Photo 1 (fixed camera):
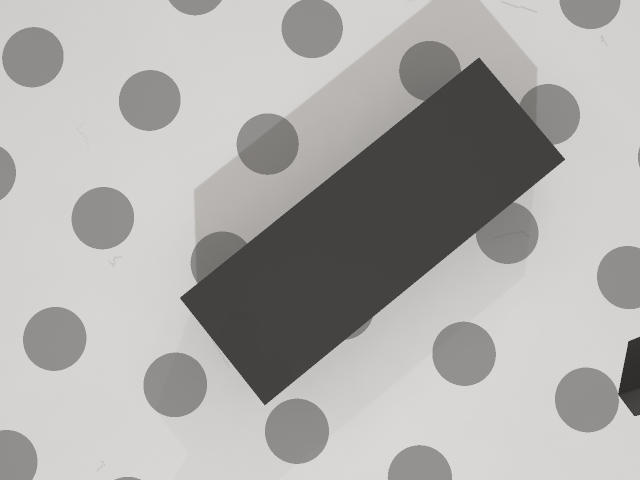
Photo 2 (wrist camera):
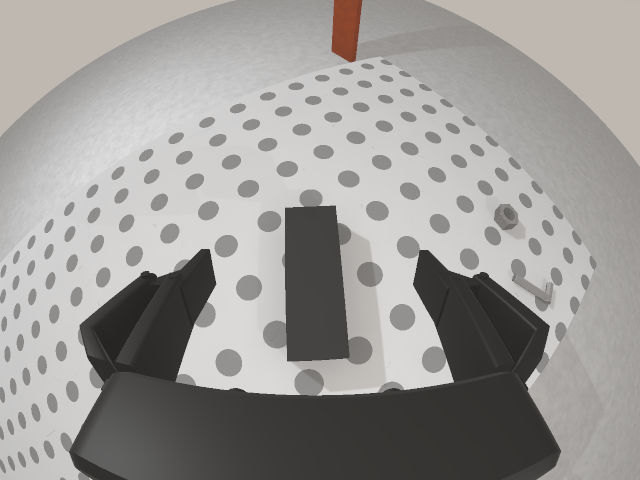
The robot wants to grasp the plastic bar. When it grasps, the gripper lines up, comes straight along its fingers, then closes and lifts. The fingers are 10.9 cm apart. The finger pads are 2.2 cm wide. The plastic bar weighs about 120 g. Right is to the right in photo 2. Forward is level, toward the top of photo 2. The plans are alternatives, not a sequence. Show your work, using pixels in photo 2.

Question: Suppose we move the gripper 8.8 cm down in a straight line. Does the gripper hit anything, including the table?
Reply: Path of the gripper's tip: [314, 269] to [314, 305]
Height above the table: 8.8 cm to 0.0 cm
After 8.0 cm, a finger hits the table at [385, 312].
Answer: Yes

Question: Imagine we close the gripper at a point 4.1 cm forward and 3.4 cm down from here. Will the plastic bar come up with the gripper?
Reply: Open fingertips: [237, 230] and [391, 231]
Their height above the table: 5.4 cm
Way in: clear.
Between the pads: nothing. They close 2.6 cm to the side of it.
Answer: No.

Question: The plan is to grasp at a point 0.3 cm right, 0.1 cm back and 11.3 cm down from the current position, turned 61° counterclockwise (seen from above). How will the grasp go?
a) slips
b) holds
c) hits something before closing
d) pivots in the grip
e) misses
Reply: Open fingertips: [287, 364] and [344, 263]
Their height above the table: -2.5 cm
Way in: a finger hits the table at [395, 272].
Answer: c
